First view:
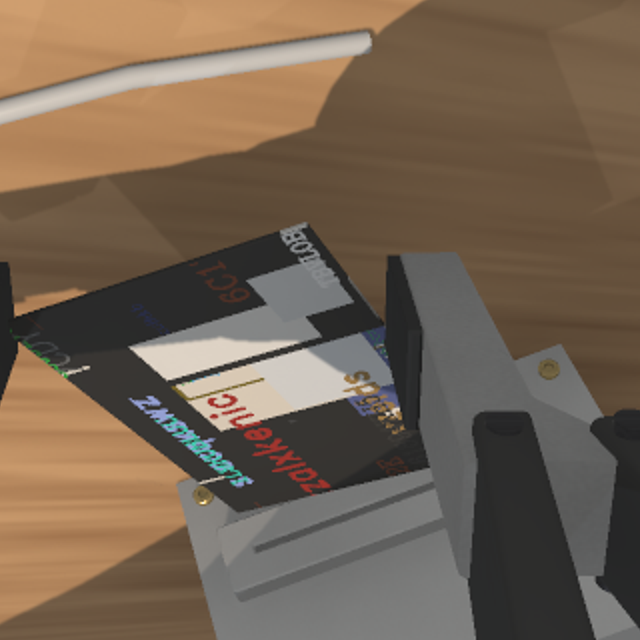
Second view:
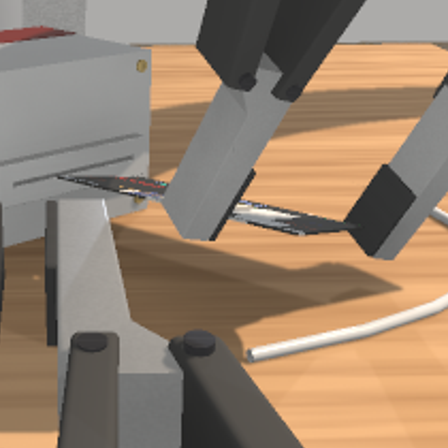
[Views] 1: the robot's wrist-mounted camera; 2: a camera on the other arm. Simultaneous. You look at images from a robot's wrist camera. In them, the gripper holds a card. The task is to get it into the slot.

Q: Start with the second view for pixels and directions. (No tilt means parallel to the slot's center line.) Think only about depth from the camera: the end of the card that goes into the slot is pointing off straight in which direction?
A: Toward the camera
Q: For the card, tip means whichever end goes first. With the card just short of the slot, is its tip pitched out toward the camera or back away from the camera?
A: Out toward the camera
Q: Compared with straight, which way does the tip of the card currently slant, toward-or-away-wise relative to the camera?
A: Toward the camera
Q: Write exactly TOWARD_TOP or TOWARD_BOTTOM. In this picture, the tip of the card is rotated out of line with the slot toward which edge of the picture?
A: TOWARD_BOTTOM
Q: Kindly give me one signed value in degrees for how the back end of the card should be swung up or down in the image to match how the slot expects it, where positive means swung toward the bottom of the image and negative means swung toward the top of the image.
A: +6°
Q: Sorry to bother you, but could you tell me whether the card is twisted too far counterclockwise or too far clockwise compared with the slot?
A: Clockwise
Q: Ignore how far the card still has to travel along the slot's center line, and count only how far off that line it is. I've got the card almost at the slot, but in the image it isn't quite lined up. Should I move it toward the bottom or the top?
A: bottom
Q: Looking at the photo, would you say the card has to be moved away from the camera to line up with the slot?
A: No
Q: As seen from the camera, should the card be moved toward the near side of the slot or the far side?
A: near
